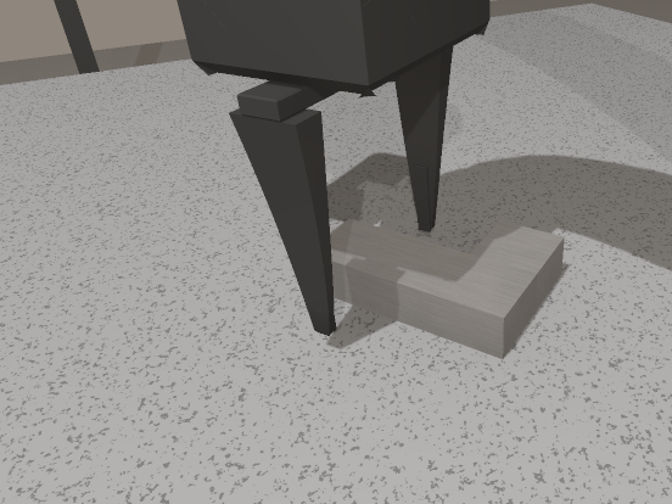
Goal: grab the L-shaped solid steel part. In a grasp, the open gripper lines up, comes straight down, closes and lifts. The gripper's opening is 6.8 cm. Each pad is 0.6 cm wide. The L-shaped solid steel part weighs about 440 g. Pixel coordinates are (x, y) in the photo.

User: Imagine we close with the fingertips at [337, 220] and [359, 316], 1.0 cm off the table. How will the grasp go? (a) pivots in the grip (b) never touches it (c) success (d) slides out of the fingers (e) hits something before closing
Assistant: d
